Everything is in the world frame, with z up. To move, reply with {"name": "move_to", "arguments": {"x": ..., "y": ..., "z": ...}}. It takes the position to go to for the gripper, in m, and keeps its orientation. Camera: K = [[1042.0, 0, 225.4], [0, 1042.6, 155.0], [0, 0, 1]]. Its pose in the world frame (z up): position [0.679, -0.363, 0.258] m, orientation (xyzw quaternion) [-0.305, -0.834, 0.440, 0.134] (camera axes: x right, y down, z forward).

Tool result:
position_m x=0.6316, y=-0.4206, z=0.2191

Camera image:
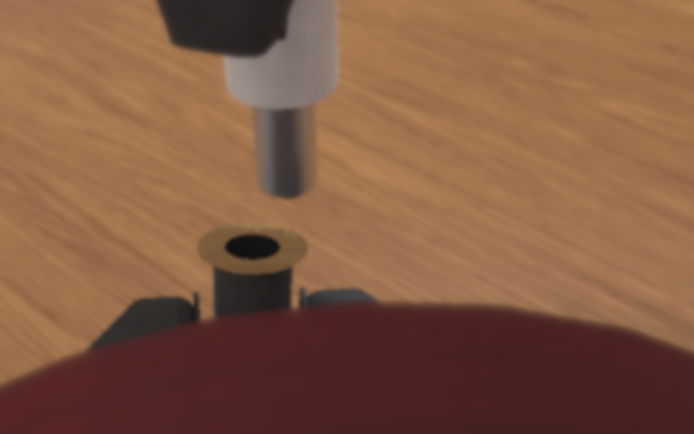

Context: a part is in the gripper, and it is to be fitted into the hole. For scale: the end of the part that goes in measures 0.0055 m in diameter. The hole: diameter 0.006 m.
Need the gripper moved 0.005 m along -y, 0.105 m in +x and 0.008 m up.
{"name": "move_to", "arguments": {"x": 0.7366, "y": -0.4256, "z": 0.2271}}
